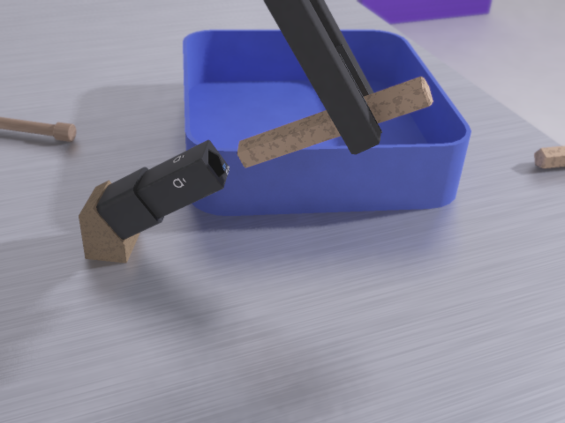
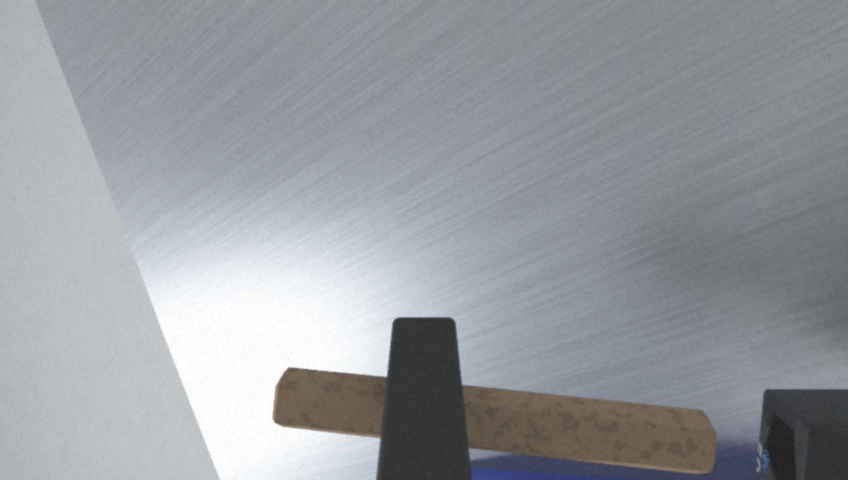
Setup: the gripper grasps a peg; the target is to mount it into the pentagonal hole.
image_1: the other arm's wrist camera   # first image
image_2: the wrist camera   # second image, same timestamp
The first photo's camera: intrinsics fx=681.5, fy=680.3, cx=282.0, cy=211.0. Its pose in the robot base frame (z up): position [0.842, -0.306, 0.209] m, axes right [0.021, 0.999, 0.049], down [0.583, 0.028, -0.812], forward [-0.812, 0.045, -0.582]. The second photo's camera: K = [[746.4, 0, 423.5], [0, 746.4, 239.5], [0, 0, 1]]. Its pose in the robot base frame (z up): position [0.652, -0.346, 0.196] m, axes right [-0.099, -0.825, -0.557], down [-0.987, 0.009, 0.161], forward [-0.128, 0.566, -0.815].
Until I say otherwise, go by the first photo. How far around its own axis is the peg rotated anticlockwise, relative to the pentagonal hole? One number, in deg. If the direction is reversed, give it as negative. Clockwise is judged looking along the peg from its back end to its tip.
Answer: -5

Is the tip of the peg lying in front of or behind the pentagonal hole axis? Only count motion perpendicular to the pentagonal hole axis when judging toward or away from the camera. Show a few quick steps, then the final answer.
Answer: The first photo: tip at (242,155), pentagonal hole at (216,163)
The second photo: tip at (707,444), pentagonal hole at (779,450)
Let g be the gap along the axis, d the offset away from the first photo's camera, and s the offset downward in the first photo
s ≈ 1.9 mm
In the first photo it looks 11.7 mm out along the axis: 0.91 g + 0.42 d = 11.7
In the second photo it looks -1.0 mm across the axis (down is positive): 0.64 d - 0.76 s = -1.0
Solving: g = 12.5 mm, d = 0.7 mm
Answer: behind

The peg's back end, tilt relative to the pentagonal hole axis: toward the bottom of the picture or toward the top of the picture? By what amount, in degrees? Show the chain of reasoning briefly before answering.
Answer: Tip at (242,155)
50 mm back along its center line: (350,118)
If it were straight, that would be at (346,105)
The difference has a component of 13.3 px toward the bottom of the picture
At about 2.5 px/mm, that's 13.3 / 2.5 = 5.3 mm
Its back end leans asin(5.3 / 50) = 6° that way, so its tip points toward the top of the picture
Answer: down, 6°

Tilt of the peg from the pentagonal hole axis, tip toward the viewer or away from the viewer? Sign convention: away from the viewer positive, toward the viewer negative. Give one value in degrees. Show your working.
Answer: If it were straight, the peg would be seen about 67° from end-on
It's seen about 65° from end-on
Its back end leans 67 - 65 = 2° toward the viewer, so its tip points away from the viewer
Answer: 2
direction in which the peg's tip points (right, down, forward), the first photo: [-0.88, 0.26, 0.39]
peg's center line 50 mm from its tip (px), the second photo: (443,416)
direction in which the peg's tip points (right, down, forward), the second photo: [0.99, 0.09, -0.07]
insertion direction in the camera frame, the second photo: [1.00, 0.00, 0.00]
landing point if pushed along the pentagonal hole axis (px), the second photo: (774,444)
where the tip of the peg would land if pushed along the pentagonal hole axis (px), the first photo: (218,167)

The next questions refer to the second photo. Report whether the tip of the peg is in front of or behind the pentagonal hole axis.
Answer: behind

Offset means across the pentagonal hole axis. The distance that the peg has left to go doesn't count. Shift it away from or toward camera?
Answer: Toward
